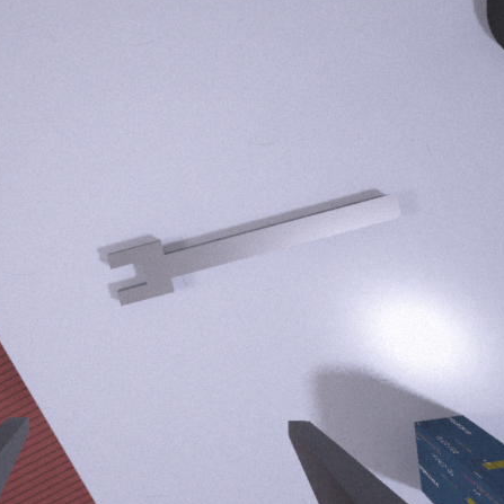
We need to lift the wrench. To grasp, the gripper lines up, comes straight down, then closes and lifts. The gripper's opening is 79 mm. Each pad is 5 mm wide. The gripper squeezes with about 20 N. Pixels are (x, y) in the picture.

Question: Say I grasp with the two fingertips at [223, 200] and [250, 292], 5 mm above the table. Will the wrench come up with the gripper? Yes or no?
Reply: Yes
